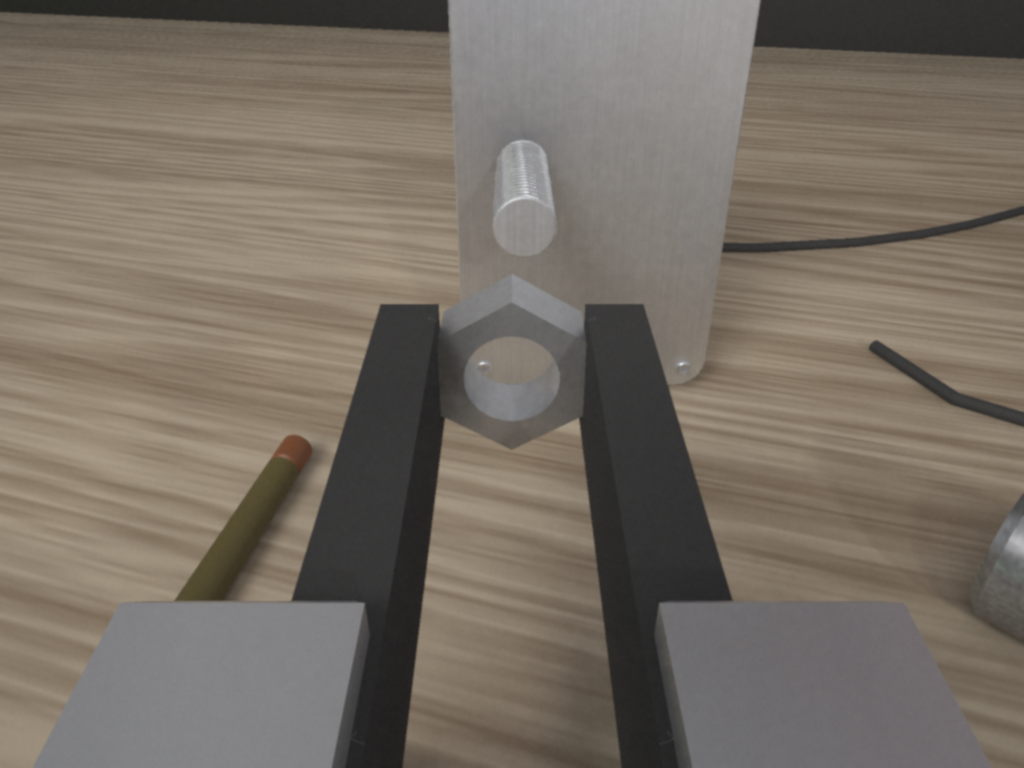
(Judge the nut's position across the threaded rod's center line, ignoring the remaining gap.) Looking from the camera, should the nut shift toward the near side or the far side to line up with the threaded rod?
Near side

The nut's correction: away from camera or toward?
Toward the camera.

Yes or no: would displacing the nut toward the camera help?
Yes

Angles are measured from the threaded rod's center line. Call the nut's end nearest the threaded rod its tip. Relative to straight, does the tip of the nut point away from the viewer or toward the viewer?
away

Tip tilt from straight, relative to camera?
3° away from the camera.

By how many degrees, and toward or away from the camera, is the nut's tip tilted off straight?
3 degrees, away from the camera.

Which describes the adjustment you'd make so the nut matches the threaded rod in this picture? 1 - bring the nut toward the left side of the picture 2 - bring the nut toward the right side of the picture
2

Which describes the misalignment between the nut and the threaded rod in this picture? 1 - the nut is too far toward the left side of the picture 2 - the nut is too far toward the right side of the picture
1

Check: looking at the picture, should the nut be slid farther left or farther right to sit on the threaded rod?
Farther right
